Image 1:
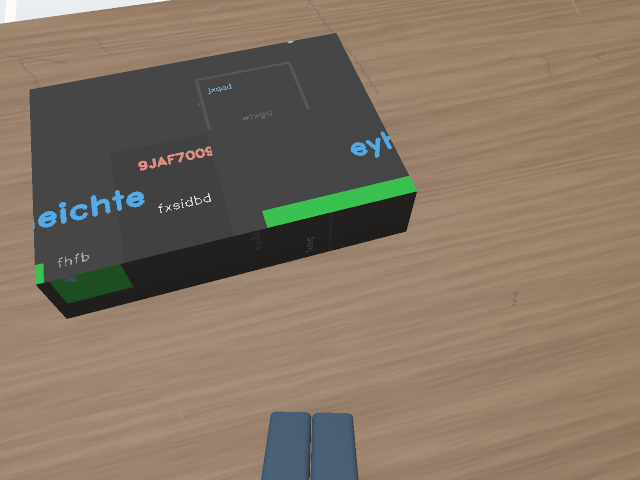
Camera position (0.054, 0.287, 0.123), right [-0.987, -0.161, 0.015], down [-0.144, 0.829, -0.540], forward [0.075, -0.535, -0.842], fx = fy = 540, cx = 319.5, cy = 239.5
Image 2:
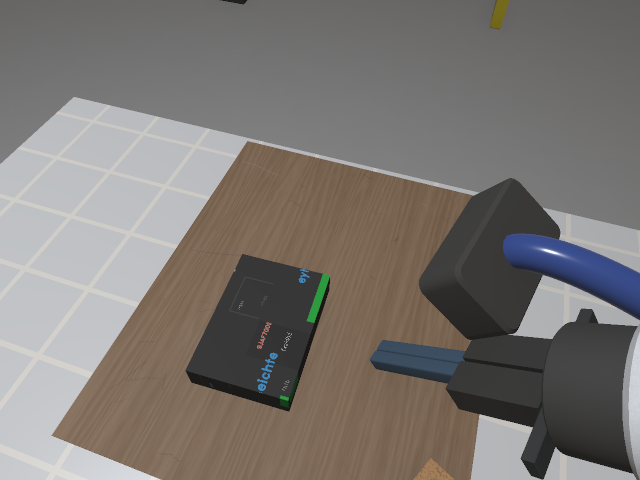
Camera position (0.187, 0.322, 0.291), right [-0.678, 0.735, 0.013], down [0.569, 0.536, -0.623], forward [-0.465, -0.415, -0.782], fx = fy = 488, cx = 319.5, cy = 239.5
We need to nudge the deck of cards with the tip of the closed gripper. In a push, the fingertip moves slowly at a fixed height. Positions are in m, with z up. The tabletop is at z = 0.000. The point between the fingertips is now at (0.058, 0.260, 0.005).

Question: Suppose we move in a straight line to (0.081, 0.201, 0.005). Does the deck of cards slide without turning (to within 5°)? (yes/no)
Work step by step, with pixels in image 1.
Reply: The push goes from (311, 431) to (267, 196).
In image 1, it goes mostly up.
The center of mass is at (216, 160). Projected to the push's height, it's at (218, 169).
The push's line passes right of the center of mass.
Pushing up, right of the center of mass, turns it counterclockwise.
Answer: no
